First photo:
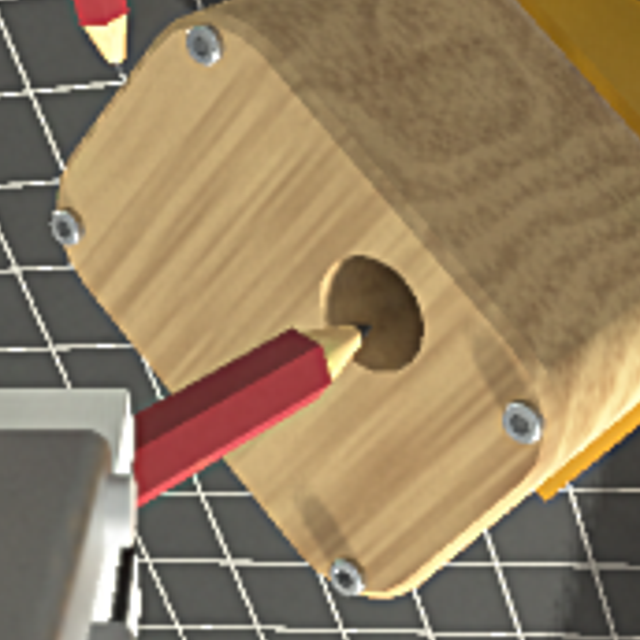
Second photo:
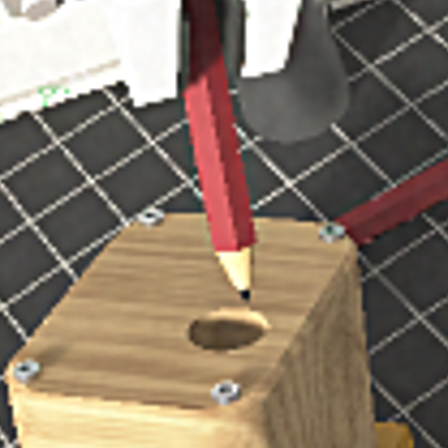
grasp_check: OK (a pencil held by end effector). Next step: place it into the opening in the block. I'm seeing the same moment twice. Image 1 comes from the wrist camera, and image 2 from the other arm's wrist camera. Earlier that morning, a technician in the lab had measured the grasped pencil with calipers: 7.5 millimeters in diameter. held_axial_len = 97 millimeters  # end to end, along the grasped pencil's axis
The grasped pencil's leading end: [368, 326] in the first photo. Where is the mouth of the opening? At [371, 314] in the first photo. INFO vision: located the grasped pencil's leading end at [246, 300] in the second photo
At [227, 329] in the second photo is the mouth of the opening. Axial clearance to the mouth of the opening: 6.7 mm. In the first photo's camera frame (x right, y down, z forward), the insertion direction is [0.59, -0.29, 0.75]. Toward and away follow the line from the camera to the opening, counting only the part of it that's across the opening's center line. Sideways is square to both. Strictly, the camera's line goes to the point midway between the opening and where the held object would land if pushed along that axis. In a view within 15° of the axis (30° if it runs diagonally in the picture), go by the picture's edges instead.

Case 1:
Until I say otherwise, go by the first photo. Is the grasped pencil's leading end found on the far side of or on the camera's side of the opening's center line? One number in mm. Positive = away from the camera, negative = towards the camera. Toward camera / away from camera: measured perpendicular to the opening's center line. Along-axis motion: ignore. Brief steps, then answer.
The first photo: leading end at [368, 326], opening at [371, 314]
The second photo: leading end at [246, 300], opening at [227, 329]
Let g be the gap along the axis, d the offset away from the first photo's camera, and s the offset downward in the first photo
s ≈ 0.9 mm
In the first photo it looks 0.8 mm out along the axis: 0.67 g + 0.75 d = 0.8
In the second photo it looks 3.5 mm across the axis (right is positive): -0.82 d - 0.57 s = 3.5
Solving: g = 6.7 mm, d = -4.9 mm
Final answer: -4.9

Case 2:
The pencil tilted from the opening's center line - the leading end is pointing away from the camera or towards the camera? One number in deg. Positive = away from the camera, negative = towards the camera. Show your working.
If it were straight, the pencil would be seen about 42° from end-on
It's seen about 48° from end-on
Its back end leans 48 - 42 = 6° away from the camera, so its leading end points towards the camera
Final answer: -6
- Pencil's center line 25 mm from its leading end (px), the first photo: [187, 431]
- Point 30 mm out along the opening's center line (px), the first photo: [183, 430]
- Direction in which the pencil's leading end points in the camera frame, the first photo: [0.67, -0.31, 0.68]
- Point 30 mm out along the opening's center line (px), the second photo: [205, 153]
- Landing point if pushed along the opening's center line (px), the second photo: [251, 338]
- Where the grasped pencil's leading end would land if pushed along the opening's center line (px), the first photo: [406, 302]
